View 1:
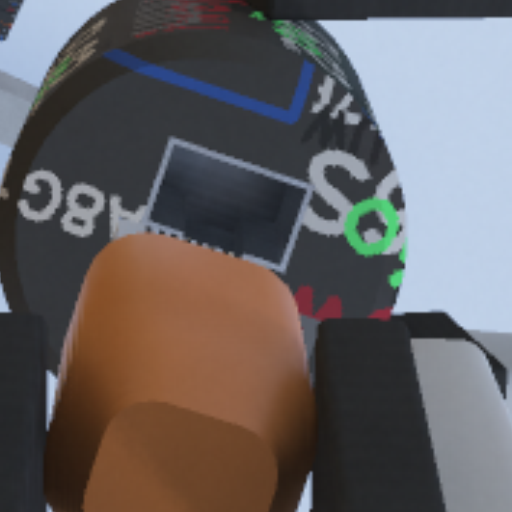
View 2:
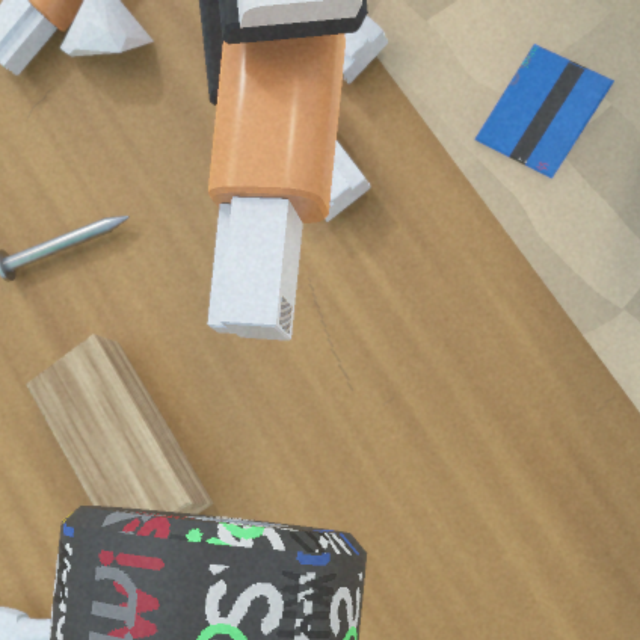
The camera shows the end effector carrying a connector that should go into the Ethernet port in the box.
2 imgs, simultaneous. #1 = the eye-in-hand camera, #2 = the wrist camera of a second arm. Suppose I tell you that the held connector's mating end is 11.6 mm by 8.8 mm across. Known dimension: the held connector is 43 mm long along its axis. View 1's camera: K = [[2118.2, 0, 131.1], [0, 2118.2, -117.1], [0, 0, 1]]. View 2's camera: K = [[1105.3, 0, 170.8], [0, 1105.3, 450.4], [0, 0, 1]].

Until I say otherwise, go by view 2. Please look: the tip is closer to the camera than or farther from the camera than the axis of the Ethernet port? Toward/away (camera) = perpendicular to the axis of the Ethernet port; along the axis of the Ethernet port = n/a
Farther
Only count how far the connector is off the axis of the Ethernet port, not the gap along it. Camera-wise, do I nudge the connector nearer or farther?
nearer
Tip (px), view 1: (179, 280)
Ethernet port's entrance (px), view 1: (227, 204)
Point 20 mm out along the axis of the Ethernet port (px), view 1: (229, 266)
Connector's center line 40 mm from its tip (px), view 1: (180, 472)
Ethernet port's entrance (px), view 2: (244, 522)
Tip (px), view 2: (256, 332)
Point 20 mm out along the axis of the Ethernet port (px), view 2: (261, 351)
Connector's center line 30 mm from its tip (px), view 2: (281, 85)
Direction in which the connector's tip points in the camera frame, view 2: [-0.10, 0.99, -0.02]
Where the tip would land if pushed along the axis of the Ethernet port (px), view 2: (237, 521)
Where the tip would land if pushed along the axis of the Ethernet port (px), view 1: (183, 209)
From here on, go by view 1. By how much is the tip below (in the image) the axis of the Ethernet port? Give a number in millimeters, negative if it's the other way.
0.4
